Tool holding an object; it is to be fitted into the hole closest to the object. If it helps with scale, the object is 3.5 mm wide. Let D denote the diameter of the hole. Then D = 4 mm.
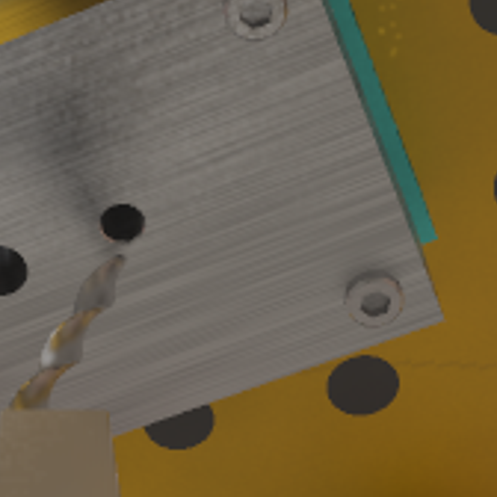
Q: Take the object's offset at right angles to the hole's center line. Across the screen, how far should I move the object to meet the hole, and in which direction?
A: 0.7 mm to the right
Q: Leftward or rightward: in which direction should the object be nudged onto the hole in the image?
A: Rightward
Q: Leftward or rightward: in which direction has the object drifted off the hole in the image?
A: Leftward
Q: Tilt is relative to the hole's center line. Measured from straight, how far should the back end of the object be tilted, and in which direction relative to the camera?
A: 5.5°, toward the camera
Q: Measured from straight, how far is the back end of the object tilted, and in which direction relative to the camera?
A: 5.5°, away from the camera
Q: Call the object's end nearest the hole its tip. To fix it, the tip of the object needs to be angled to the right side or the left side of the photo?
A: It needs to be angled to the left side.
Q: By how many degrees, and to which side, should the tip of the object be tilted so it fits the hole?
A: 19.3° to the left
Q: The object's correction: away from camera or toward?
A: Toward the camera.
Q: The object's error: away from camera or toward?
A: Away from the camera.
